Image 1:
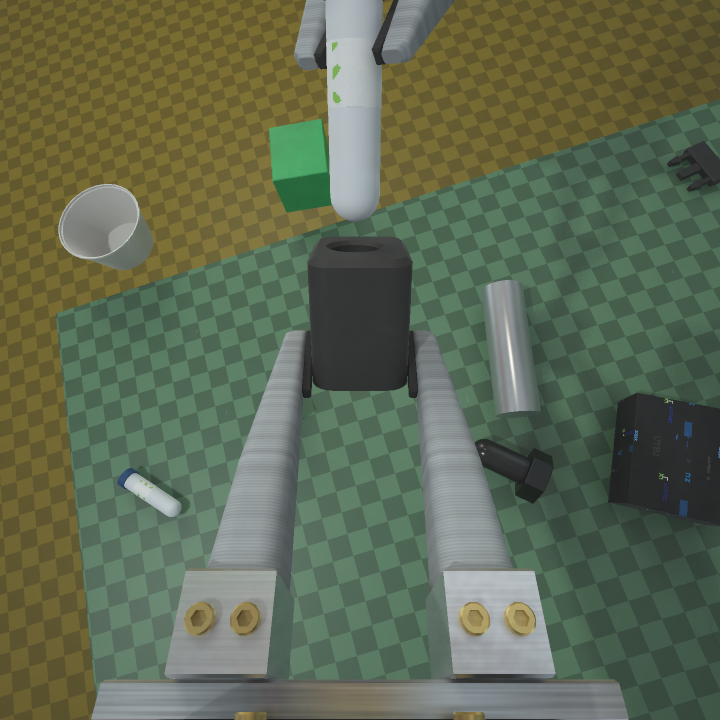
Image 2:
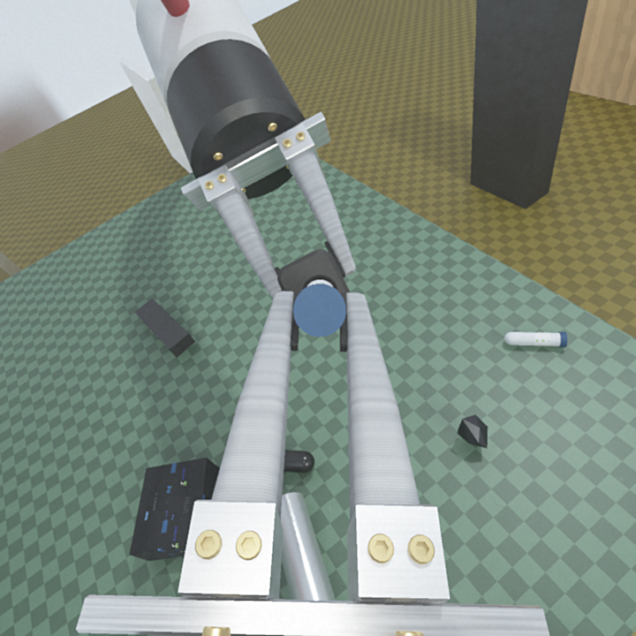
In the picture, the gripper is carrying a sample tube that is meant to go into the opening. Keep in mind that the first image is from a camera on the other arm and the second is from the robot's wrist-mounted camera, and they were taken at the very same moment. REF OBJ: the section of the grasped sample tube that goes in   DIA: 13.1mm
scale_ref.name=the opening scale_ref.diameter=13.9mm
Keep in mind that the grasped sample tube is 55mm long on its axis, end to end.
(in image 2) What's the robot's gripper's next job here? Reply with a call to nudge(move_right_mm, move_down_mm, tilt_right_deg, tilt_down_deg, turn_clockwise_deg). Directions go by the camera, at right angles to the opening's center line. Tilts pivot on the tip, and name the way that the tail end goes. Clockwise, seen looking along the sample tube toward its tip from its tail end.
nudge(0.0, 0.0, 0, 0, 0)
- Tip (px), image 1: [355, 220]
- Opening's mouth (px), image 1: [355, 245]
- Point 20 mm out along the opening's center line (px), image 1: [354, 168]
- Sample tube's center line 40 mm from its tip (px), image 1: [354, 45]
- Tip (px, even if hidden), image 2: [320, 294]
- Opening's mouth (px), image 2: [320, 293]
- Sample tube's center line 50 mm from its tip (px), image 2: [319, 308]
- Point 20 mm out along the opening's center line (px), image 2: [319, 297]
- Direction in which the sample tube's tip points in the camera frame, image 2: [0.01, -0.15, 0.99]
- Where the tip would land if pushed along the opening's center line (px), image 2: [320, 293]
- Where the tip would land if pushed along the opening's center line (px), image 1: [355, 245]

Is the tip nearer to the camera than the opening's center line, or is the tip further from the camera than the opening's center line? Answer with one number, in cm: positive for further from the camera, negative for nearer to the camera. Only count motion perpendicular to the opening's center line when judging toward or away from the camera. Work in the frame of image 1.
0.00
